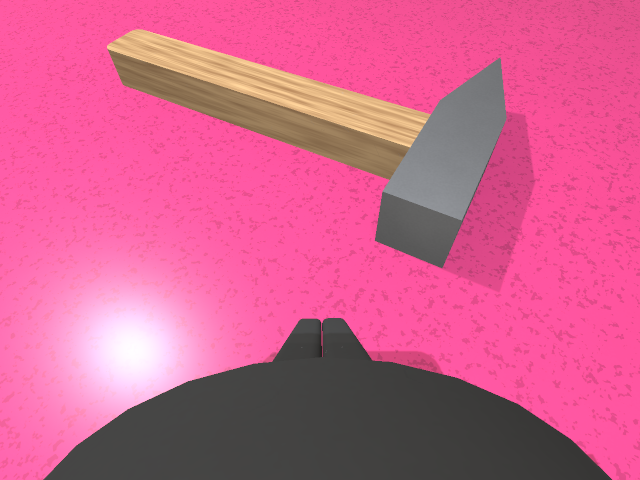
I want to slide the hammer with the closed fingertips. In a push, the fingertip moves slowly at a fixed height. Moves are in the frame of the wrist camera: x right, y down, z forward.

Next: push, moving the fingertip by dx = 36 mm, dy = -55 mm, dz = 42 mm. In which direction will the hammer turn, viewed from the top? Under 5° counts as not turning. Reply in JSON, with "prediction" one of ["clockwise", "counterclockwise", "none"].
{"prediction": "none"}

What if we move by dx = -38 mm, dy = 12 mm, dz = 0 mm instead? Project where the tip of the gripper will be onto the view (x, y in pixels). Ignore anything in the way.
[187, 386]
